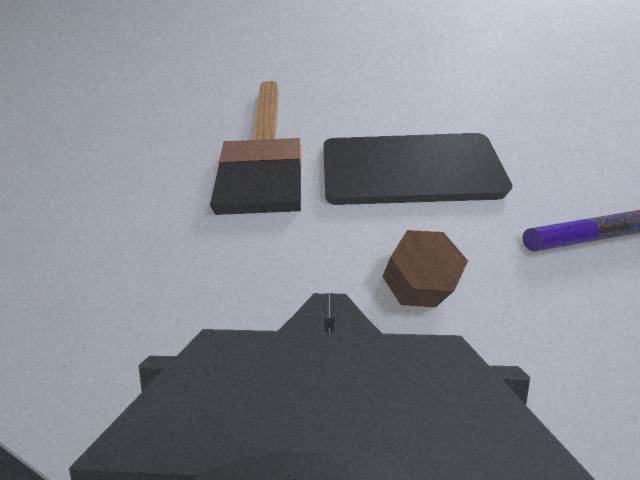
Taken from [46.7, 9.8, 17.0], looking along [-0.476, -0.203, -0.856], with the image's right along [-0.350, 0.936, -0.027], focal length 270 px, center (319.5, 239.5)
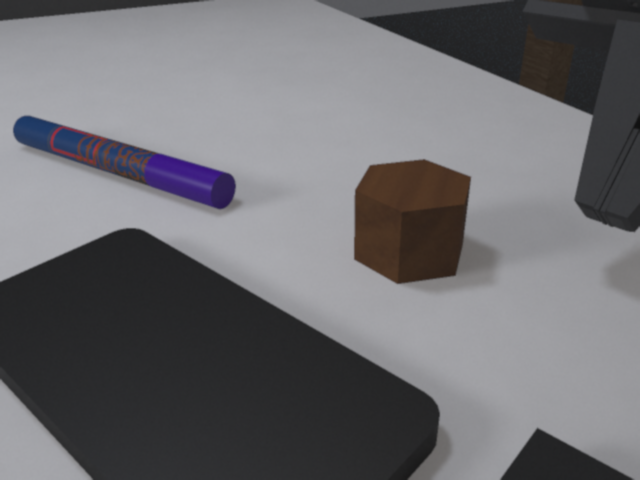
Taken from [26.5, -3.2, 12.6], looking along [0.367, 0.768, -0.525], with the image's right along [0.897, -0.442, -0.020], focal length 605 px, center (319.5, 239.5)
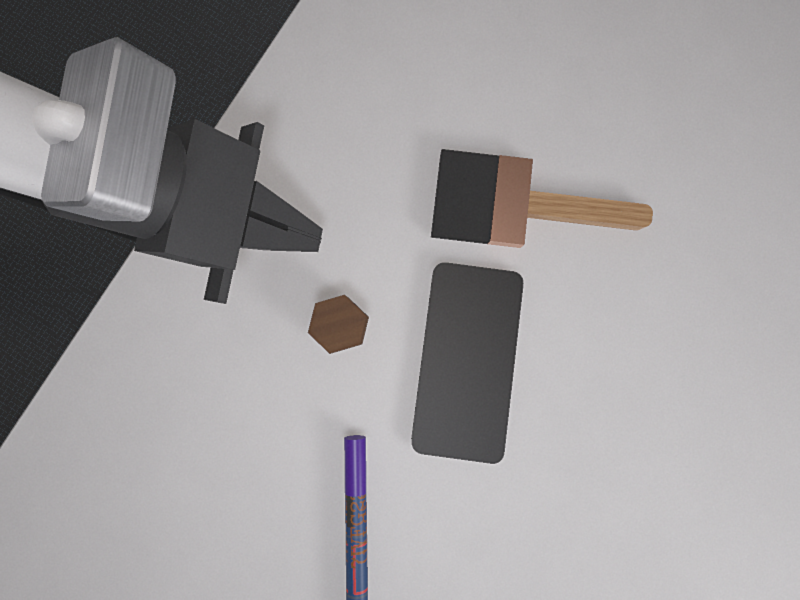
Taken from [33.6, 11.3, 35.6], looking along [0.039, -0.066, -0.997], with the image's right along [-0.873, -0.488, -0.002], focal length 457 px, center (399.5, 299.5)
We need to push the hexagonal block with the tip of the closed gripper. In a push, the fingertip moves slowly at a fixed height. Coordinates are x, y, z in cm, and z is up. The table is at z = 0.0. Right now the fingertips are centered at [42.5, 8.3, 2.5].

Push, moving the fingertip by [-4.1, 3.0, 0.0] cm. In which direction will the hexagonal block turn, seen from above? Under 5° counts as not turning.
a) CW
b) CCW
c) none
a

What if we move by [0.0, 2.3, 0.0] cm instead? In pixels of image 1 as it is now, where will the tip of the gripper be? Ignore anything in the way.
[370, 322]

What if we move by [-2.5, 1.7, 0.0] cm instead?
[372, 277]
